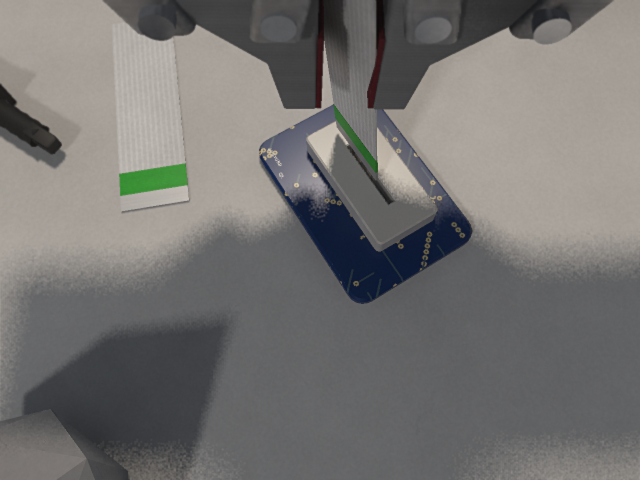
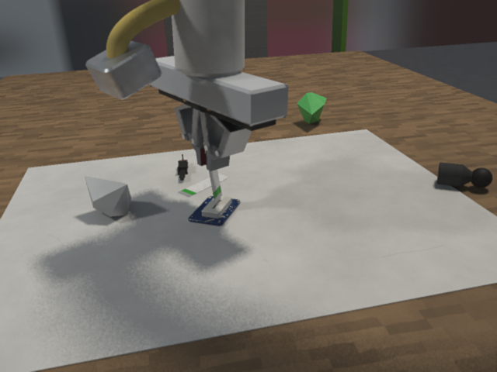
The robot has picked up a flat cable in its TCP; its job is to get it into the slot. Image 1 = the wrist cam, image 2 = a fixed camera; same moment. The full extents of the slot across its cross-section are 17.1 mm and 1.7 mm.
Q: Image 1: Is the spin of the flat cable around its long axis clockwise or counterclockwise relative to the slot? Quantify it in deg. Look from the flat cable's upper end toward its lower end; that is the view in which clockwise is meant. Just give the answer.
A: 0 degrees
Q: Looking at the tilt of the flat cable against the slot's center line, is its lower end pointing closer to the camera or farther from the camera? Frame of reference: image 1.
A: Farther
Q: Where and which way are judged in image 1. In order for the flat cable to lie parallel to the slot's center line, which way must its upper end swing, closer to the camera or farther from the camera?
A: Farther
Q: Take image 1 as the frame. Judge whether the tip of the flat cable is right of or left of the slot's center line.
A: Left
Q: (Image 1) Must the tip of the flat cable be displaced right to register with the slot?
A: Yes
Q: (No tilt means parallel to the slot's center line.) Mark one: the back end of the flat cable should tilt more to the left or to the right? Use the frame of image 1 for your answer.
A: right
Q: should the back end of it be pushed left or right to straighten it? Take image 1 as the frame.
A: right
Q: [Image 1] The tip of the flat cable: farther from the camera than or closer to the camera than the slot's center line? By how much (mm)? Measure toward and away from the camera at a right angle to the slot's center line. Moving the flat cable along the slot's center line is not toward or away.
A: Farther, 3 mm
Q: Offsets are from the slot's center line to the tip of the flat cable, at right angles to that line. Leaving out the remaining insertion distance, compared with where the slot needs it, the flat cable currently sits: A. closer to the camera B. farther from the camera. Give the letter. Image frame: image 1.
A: B
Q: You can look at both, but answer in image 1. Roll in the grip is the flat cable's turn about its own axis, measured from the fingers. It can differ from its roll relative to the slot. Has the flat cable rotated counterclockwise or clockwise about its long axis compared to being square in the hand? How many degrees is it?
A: Counterclockwise, 32 degrees
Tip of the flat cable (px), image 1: (356, 152)
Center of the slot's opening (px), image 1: (370, 172)
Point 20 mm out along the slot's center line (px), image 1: (377, 123)
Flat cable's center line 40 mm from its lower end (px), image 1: (346, 38)
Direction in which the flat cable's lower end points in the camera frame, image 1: [0.10, 0.29, 0.95]
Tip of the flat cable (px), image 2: (218, 199)
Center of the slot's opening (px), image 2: (216, 203)
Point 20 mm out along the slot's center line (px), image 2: (215, 183)
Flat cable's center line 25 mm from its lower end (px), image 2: (213, 173)
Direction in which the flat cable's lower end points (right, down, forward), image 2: [0.13, 0.91, 0.39]
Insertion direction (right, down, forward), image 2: [0.04, 0.90, 0.43]
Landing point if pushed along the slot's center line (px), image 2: (218, 201)
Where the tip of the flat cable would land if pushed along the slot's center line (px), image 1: (356, 157)
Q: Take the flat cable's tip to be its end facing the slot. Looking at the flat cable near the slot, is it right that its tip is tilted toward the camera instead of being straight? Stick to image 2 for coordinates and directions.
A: Yes
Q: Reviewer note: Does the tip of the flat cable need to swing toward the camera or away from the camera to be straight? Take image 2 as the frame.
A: The tip needs to swing 2° away from the camera.
